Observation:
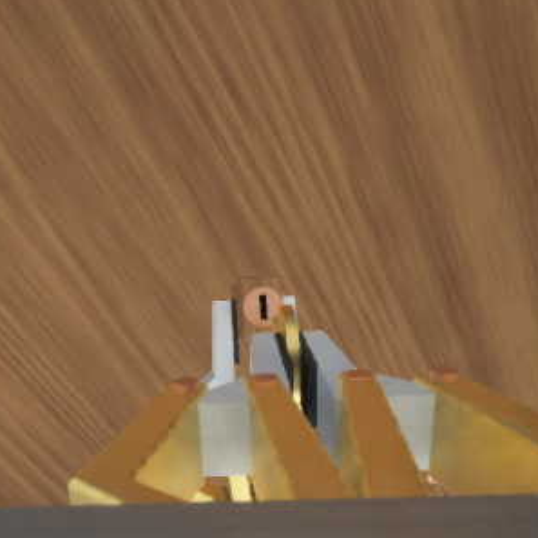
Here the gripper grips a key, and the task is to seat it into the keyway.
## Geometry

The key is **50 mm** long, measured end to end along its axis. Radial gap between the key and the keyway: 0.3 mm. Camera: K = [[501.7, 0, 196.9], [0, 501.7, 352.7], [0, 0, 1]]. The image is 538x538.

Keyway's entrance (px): (263, 307)
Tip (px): (274, 320)
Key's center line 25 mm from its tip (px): (282, 343)
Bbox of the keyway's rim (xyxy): [259, 294, 267, 319]
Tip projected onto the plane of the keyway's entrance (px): (267, 321)
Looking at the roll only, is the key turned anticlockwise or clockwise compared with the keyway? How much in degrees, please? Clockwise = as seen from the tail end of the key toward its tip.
0.1° clockwise
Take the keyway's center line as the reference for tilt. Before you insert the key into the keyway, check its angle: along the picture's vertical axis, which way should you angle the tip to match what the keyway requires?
Down
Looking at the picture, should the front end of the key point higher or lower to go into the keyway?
lower
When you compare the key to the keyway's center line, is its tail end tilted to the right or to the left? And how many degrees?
6.5° left
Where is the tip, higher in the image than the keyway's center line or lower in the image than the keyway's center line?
Lower
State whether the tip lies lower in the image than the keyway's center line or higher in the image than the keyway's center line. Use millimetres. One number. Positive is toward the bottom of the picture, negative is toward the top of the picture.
5.4
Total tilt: 19.3°
